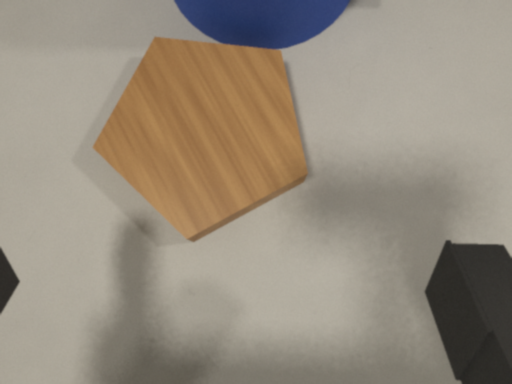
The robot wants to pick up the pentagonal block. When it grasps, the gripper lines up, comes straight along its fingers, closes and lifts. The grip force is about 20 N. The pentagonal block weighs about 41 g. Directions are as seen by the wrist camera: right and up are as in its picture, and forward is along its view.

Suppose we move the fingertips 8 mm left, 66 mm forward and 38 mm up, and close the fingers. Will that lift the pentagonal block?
Yes
